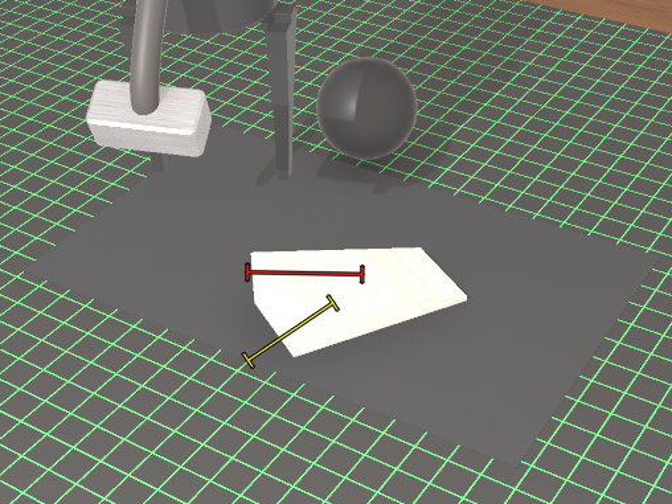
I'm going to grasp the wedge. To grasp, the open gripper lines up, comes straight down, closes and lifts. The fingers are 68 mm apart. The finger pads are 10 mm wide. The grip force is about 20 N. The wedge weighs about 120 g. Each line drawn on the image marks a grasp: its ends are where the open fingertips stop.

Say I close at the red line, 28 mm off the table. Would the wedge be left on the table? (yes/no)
yes
